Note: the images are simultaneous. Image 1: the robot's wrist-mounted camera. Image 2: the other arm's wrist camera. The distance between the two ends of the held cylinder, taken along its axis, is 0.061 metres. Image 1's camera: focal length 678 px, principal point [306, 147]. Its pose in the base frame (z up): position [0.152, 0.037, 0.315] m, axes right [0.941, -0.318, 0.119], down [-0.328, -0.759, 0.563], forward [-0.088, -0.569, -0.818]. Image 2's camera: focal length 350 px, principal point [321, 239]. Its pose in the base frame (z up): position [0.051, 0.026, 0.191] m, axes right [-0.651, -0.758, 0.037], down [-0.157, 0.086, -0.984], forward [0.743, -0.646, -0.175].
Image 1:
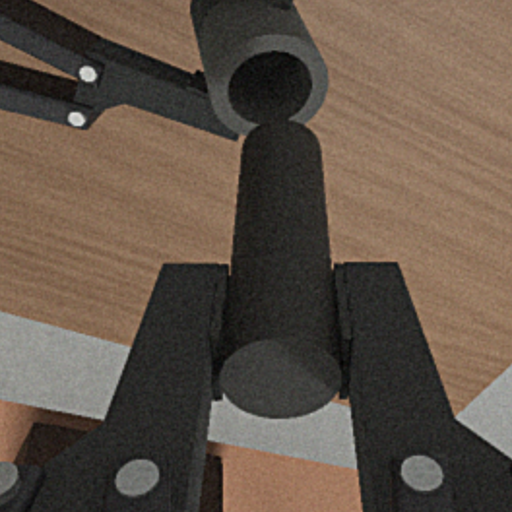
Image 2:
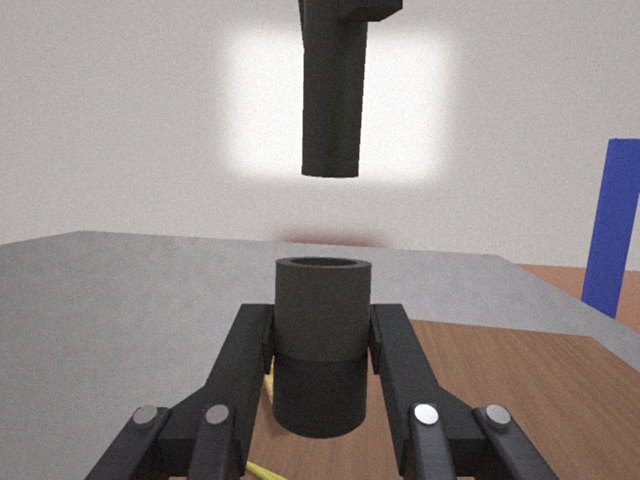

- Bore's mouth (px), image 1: [270, 89]
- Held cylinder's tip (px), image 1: [281, 153]
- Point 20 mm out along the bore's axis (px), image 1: [287, 133]
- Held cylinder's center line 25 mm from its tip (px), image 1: [281, 224]
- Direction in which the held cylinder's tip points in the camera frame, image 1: [-0.03, -0.53, 0.84]
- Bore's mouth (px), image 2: [323, 261]
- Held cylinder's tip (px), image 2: [329, 175]
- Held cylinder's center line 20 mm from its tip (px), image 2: [332, 106]
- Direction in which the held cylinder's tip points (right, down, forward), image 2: [-0.03, 0.96, 0.27]
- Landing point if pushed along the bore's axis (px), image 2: [327, 262]
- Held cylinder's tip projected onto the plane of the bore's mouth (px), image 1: [259, 90]
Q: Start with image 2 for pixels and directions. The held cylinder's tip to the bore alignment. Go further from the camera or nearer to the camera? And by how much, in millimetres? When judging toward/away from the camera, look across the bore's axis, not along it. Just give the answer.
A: Further, 2.7 mm
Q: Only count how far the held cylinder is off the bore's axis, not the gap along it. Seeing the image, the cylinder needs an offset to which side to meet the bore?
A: The left
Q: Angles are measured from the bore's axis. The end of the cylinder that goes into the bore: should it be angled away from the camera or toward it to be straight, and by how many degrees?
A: Toward the camera, 12.7°
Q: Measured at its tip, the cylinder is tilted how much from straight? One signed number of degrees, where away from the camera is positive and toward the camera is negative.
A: +12.7°
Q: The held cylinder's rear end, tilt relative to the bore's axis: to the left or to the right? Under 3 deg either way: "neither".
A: neither
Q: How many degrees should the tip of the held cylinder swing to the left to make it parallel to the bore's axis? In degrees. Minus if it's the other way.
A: -0.4
